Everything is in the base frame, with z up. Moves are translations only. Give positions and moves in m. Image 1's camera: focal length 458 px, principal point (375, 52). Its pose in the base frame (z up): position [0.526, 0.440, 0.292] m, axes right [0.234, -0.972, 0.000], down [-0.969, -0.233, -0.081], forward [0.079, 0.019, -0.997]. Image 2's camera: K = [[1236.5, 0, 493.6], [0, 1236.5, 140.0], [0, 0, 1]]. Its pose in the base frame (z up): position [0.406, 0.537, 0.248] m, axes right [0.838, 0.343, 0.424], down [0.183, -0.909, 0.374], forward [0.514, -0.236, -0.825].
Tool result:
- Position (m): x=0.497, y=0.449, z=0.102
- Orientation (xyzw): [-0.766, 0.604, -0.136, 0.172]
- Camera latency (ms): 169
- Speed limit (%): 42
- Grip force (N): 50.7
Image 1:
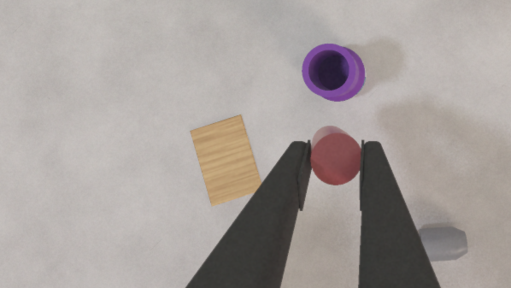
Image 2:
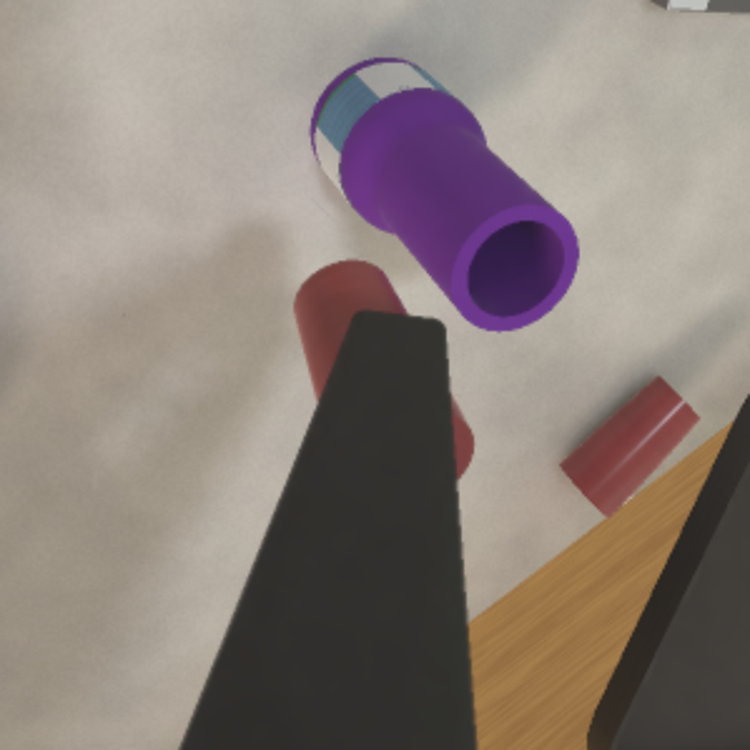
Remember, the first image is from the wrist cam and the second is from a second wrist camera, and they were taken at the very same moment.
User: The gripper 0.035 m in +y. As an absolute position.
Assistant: x=0.497, y=0.484, z=0.102
